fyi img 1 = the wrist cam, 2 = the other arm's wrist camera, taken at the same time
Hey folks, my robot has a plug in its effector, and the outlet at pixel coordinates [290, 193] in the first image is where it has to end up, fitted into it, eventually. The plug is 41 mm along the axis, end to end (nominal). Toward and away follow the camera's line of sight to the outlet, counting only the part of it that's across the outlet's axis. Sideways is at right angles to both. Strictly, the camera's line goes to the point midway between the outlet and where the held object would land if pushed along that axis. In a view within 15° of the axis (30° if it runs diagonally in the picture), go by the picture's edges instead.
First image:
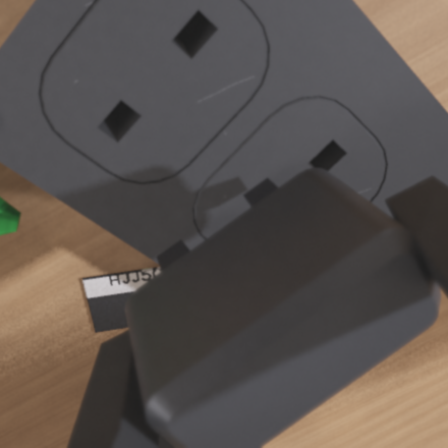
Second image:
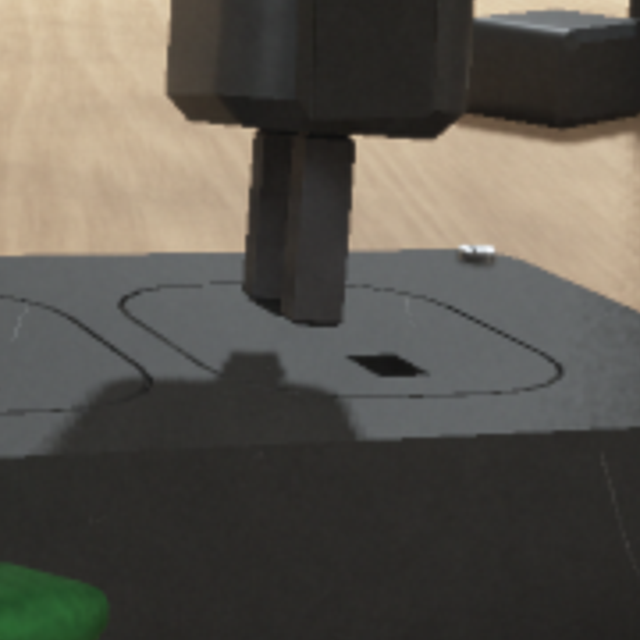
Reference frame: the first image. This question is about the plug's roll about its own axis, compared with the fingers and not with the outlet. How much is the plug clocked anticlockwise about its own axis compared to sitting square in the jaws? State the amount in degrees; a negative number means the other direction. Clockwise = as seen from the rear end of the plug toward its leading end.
-1

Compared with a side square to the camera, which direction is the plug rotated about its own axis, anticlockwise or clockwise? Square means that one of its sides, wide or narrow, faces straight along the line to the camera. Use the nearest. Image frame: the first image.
anticlockwise

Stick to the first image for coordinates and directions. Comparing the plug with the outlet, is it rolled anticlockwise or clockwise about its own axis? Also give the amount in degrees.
clockwise, 15 degrees

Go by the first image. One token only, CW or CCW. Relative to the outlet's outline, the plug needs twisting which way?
CCW

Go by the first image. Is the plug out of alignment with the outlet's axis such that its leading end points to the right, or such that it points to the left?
left

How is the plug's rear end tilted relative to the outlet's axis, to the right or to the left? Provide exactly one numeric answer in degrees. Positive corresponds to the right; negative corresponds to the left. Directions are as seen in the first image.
9
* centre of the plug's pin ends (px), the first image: (216, 222)
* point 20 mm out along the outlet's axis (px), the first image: (323, 244)
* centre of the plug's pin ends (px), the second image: (288, 311)
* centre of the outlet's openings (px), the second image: (334, 335)
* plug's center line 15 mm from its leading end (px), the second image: (301, 134)
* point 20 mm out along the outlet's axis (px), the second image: (352, 119)
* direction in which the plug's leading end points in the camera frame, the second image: [-0.07, 1.00, 0.07]
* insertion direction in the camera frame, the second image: [-0.07, 0.97, 0.21]
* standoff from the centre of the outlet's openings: 5.8 mm
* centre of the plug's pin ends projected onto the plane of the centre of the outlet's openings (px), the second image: (283, 378)
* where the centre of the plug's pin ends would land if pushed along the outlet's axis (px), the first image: (211, 208)
